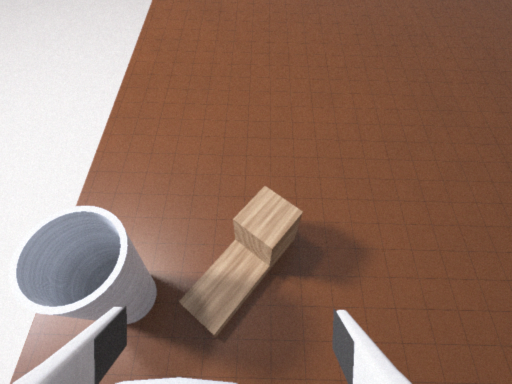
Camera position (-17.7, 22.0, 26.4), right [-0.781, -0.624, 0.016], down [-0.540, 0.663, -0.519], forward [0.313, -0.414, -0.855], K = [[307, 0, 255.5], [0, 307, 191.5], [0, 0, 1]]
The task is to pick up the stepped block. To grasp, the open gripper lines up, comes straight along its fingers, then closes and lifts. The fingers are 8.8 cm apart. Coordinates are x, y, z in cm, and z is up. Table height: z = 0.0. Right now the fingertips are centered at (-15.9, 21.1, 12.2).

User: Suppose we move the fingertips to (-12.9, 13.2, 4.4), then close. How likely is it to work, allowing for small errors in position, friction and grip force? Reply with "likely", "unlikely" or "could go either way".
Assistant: could go either way

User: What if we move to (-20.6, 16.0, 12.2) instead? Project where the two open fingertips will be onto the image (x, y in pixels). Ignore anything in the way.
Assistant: (286, 301) and (482, 304)

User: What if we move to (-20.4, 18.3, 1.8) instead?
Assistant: (250, 357) and (374, 358)
